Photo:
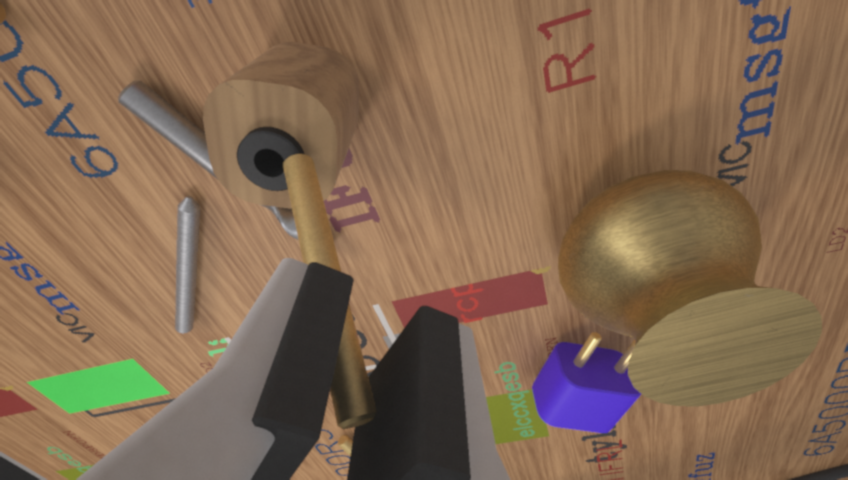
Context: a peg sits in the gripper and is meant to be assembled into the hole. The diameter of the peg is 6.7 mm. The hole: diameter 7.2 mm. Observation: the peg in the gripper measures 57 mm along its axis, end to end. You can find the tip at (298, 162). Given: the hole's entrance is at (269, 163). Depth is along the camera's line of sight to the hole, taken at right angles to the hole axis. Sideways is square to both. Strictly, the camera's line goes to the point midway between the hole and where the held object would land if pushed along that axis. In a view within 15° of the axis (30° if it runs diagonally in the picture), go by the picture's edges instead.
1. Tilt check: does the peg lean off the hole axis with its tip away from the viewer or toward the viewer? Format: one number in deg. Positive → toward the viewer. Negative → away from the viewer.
9

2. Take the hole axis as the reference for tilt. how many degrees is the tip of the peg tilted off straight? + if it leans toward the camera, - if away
+9°

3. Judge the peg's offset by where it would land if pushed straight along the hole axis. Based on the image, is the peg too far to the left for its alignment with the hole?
No

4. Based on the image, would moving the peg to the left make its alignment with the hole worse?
No

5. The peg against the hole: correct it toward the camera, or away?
away

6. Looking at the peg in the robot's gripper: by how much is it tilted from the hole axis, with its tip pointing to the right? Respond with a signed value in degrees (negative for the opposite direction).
-30

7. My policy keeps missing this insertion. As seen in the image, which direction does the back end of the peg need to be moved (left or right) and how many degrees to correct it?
Left, 30 degrees

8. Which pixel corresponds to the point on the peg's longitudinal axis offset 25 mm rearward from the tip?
(320, 257)

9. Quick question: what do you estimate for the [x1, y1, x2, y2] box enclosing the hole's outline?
[253, 148, 285, 177]

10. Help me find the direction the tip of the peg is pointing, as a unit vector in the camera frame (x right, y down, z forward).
[-0.31, -0.84, 0.45]

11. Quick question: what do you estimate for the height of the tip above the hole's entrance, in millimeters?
2

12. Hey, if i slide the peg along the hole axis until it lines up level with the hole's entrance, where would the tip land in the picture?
(299, 159)

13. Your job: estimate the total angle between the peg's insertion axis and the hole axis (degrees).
32
